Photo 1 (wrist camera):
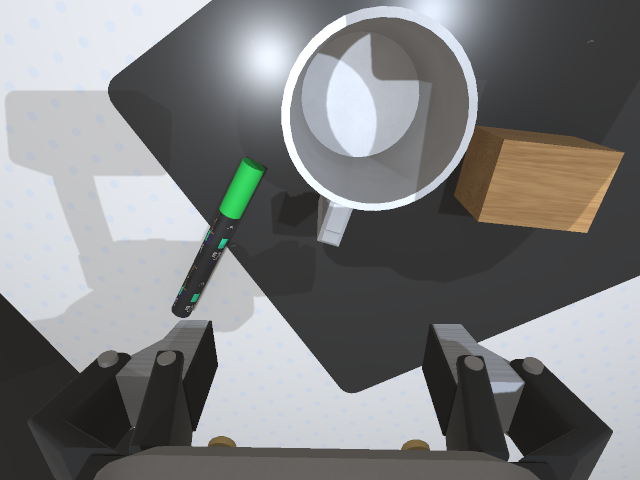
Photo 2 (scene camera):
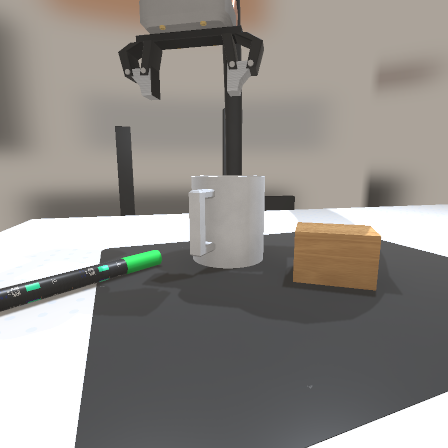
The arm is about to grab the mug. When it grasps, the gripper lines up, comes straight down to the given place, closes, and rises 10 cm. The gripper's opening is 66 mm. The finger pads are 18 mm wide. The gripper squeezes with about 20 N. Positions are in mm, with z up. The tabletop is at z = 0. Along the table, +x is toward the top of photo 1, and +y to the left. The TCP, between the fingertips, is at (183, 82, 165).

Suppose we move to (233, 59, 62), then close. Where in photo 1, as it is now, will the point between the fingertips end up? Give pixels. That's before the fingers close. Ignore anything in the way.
(367, 126)

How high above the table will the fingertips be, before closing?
62 mm

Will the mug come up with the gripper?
No.

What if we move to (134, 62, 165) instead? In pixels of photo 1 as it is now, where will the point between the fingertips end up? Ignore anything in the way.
(373, 447)

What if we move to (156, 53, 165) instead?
(405, 407)
